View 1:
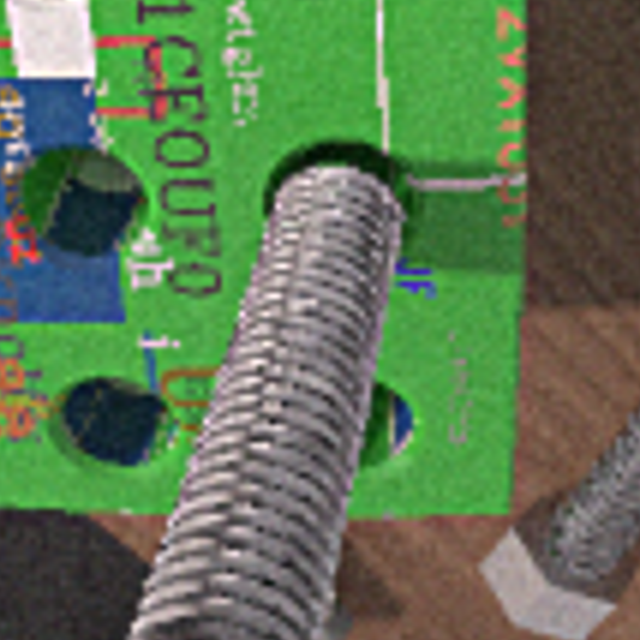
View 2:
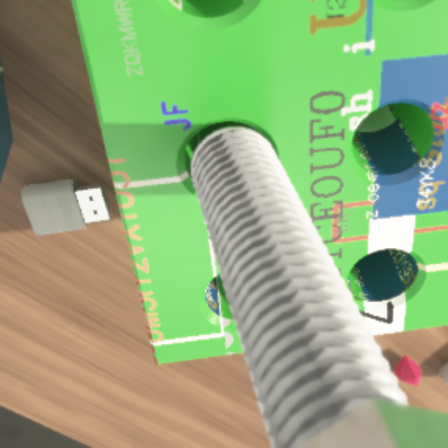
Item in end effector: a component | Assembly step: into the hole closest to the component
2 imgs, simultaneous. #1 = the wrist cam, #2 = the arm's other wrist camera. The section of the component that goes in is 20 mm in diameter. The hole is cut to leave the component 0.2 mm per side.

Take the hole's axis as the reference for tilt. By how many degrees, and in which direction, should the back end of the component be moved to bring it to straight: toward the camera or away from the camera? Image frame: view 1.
6.2°, toward the camera
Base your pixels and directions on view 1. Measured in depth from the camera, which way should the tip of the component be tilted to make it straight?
Away from the camera
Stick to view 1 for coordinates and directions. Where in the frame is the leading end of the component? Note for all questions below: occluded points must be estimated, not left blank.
(338, 214)
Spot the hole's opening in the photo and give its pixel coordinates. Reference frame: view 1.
(343, 205)
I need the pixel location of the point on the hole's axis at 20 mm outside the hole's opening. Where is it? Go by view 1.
(338, 279)
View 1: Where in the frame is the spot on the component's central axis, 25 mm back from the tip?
(310, 325)
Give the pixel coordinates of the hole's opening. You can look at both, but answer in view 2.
(228, 163)
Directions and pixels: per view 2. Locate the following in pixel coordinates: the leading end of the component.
(232, 163)
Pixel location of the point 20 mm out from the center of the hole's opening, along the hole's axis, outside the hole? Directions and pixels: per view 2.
(236, 215)
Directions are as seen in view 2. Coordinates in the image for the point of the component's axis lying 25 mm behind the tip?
(255, 220)
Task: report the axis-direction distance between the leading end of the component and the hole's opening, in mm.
1
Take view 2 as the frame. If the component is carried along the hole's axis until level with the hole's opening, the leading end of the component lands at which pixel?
(231, 160)
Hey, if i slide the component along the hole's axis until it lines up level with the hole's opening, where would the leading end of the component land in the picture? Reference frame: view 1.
(338, 209)
